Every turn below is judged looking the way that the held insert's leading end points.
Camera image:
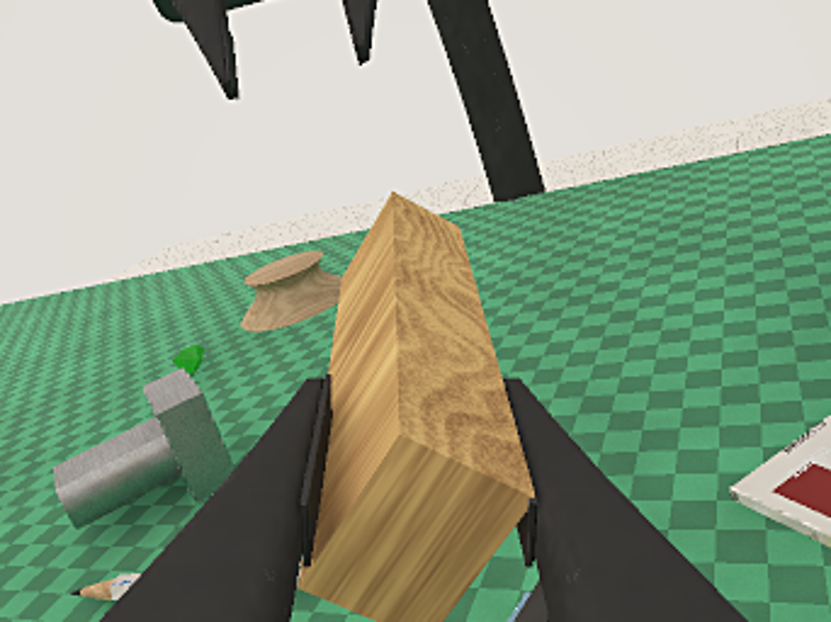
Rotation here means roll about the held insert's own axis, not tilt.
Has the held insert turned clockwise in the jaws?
Yes

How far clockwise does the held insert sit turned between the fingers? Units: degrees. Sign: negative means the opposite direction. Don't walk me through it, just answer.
29
